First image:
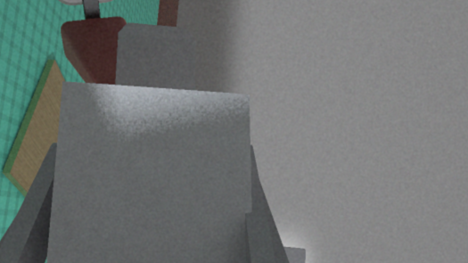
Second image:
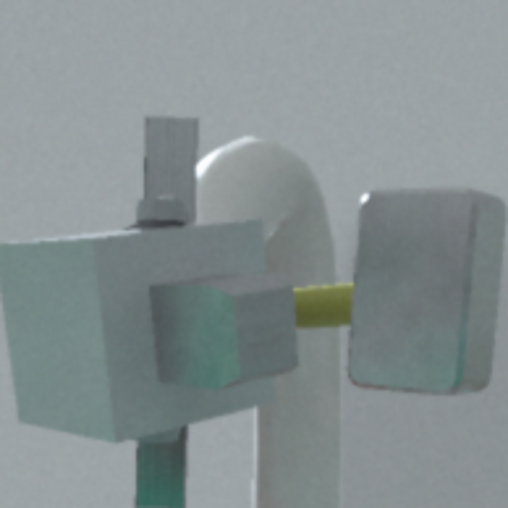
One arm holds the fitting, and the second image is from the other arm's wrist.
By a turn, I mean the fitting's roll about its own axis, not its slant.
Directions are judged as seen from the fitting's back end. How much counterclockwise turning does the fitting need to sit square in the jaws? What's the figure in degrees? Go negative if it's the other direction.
+9.3
